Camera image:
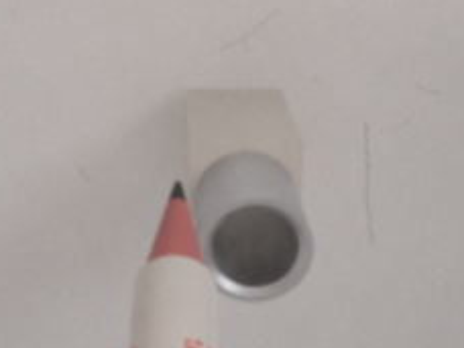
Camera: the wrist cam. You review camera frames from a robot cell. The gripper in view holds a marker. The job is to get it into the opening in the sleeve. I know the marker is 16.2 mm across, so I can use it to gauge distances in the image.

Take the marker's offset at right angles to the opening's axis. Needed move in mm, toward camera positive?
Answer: -24 mm
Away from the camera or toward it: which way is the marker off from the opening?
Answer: toward
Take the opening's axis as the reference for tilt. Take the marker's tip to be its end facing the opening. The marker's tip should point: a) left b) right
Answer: a
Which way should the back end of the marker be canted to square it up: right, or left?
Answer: It should be canted right.
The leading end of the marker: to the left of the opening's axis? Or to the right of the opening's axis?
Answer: left
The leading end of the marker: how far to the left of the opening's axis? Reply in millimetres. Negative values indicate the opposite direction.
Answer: 16
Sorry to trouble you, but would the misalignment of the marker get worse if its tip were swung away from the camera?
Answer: No
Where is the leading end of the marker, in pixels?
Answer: (177, 184)
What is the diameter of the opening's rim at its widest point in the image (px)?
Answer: 89 px
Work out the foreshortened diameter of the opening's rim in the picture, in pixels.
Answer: 79 px
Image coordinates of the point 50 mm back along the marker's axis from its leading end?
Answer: (173, 336)
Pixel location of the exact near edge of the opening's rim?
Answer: (251, 211)
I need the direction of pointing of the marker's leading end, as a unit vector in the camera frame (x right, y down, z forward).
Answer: [0.03, -0.56, 0.83]
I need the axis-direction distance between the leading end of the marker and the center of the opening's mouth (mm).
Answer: 9 mm
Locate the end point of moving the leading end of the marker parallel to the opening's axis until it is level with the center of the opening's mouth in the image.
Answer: (177, 169)
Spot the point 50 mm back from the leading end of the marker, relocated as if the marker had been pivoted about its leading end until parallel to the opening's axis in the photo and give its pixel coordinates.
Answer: (182, 290)
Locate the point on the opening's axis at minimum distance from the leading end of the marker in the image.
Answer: (259, 267)
